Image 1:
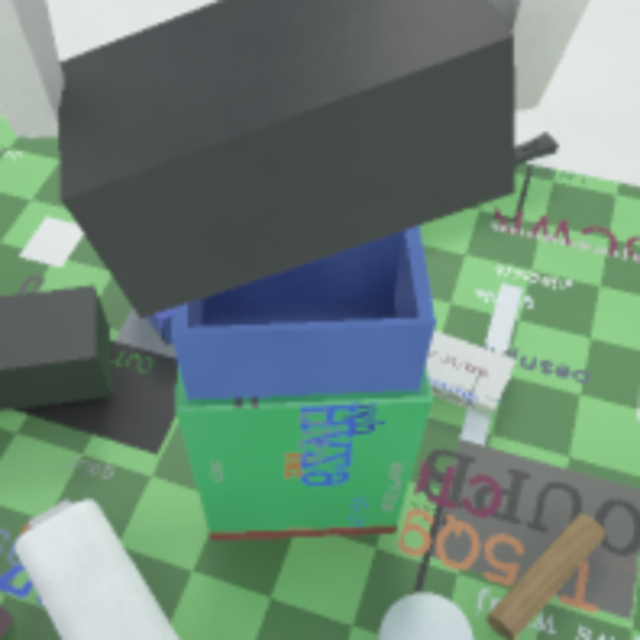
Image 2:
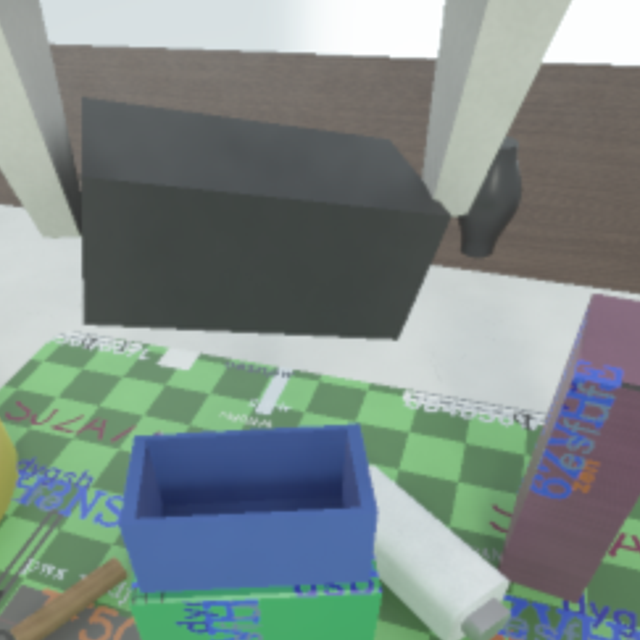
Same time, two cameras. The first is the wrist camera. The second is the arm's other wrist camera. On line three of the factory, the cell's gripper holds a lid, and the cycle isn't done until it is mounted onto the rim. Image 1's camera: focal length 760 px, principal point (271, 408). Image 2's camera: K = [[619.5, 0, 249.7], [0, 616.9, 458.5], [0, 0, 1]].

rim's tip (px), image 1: (300, 277)
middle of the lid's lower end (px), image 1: (301, 191)
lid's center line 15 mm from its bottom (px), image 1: (270, 95)
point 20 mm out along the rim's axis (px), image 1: (300, 190)
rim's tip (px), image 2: (246, 471)
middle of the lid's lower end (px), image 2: (236, 285)
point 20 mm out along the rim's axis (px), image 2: (239, 386)
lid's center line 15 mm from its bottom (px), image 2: (253, 195)
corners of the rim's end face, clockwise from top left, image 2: (134, 435), (359, 423), (378, 512), (118, 525)
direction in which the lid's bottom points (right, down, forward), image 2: [-0.18, 0.68, 0.71]
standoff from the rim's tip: 3.11 cm
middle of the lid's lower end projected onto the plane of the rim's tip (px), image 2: (248, 427)
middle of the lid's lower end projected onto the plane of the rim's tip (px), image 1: (301, 332)

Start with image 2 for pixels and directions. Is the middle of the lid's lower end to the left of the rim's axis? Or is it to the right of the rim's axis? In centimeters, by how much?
0.09 cm right

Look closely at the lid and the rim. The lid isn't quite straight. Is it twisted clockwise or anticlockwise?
anticlockwise

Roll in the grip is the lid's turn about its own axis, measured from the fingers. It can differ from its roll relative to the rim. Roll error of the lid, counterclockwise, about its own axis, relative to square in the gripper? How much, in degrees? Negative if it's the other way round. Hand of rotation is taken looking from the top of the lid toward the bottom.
9

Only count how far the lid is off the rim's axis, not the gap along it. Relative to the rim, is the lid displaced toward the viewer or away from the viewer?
Away from the viewer

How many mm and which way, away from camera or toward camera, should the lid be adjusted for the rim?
12.0 mm toward the camera.

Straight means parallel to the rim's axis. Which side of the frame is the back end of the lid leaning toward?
Right

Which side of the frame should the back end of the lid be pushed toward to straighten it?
Left

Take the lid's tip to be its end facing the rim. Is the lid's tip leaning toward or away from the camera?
It's leaning away from the camera.

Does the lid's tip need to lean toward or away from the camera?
It needs to lean toward the camera.
